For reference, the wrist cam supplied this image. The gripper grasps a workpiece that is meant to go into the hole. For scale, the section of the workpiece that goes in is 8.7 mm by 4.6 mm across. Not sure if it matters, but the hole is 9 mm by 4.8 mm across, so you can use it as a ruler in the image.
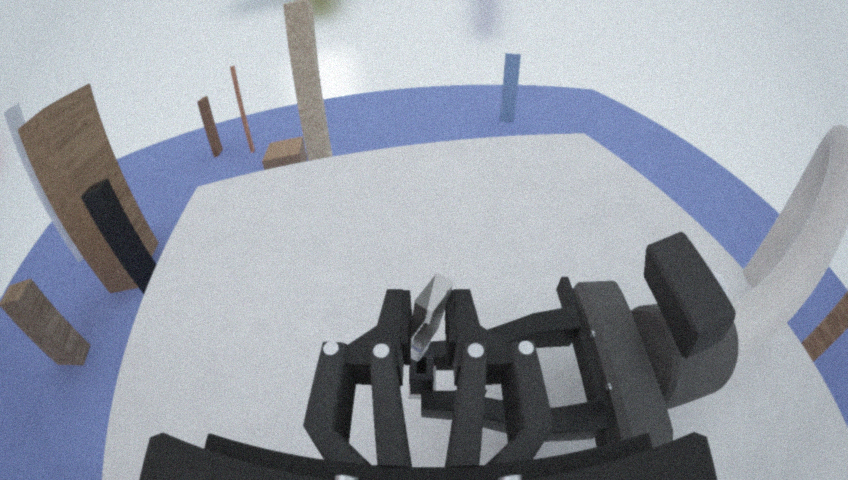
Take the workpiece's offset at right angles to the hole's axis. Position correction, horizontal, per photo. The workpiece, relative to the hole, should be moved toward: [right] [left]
Right

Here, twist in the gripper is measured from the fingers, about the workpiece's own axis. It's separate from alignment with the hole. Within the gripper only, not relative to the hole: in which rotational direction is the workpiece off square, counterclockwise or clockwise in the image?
Clockwise

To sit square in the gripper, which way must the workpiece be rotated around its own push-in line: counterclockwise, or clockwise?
It must be rotated counterclockwise, by 32 degrees.

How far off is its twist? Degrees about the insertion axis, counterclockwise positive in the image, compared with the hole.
-32

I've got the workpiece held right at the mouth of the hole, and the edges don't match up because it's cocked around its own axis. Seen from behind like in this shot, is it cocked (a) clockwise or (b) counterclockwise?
a

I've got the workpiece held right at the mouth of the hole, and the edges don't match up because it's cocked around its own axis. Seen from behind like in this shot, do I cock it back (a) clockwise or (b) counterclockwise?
b

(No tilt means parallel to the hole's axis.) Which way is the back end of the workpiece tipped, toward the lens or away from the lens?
Toward the lens

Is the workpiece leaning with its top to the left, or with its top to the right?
Top to the right

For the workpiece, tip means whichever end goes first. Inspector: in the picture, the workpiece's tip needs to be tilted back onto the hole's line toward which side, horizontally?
Right

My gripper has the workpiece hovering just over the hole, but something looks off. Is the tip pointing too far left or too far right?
Too far left.
